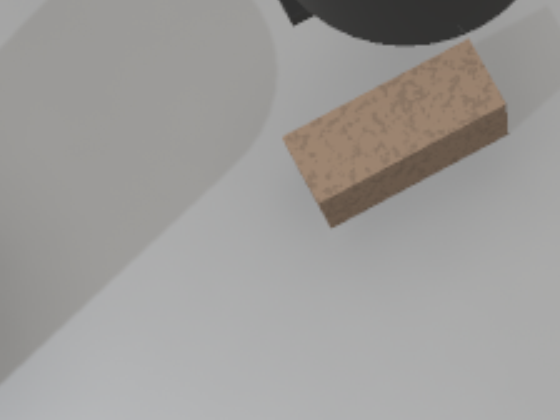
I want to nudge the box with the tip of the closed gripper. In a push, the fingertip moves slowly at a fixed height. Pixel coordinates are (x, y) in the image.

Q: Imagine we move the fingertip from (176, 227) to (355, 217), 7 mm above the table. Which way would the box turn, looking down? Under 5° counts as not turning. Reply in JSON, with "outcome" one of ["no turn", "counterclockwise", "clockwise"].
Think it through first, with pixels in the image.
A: In the image, it goes mostly right.
The center of mass is at (398, 135). Projected to the push's height, it's at (400, 143).
The push's line passes below the center of mass.
Pushing right, below the center of mass, turns it counterclockwise.
Answer: {"outcome": "counterclockwise"}
